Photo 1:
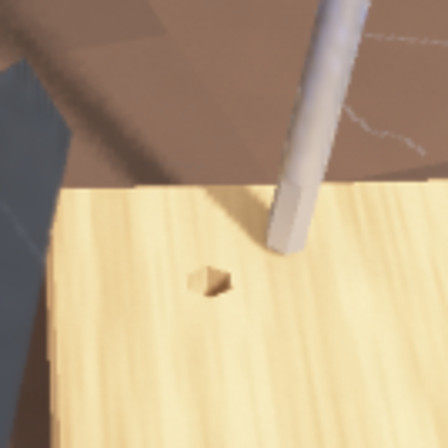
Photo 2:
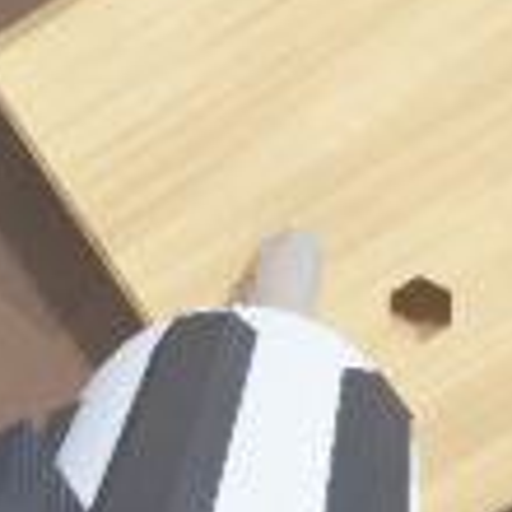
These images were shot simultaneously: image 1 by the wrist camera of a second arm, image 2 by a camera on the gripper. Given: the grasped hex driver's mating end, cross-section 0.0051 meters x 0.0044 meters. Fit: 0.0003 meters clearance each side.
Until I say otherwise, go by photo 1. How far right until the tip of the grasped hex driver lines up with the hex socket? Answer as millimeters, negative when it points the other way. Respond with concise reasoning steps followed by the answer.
Tip at [283, 243], hex socket at [209, 281]
Gap along the axis ≈ 0.4 mm
Pushed straight in, it lands at [283, 246]
Its miss has a component of 72.5 px right
Scale that way ≈ 8.77 px/mm
Offset = 72.5 / 8.77 = 8.3 mm
Answer: -8.3
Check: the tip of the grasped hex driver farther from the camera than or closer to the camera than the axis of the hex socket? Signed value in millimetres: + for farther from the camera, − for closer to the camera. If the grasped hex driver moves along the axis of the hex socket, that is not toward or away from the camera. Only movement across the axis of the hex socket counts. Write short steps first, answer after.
Photo 1: tip at [283, 243], hex socket at [209, 281]
Photo 2: tip at [291, 256], hex socket at [419, 310]
Let g be the gap along the axis, d the offset away from photo 1's camera, and s the offset to the right in photo 1
s ≈ 8.3 mm
In photo 1 it looks 4.7 mm out along the axis: 0.78 g + 0.63 d - 0.02 s = 4.7
In photo 2 it looks -8.7 mm across the axis (right is positive): -0.98 d - 0.21 s = -8.7
Solving: g = 0.5 mm, d = 7.1 mm
Answer: 7.1
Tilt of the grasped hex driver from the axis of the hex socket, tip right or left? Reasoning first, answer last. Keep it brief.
Tip at [283, 243]
20 mm back along its center line: [320, 95]
If it were straight, that would be at [293, 93]
The difference has a component of 27.6 px right
At about 9.28 px/mm, that's 27.6 / 9.28 = 3.0 mm
Its tail end leans asin(3.0 / 20) = 9° that way, so its tip points left
Answer: left
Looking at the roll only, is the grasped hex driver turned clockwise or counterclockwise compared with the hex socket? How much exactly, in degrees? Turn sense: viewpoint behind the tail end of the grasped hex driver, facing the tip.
2 degrees clockwise
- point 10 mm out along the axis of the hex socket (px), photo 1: [211, 209]
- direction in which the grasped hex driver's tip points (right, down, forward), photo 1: [-0.19, 0.68, 0.71]
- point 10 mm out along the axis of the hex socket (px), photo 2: [428, 351]
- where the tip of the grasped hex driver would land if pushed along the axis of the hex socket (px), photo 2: [291, 254]
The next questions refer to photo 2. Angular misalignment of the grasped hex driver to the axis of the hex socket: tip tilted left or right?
right
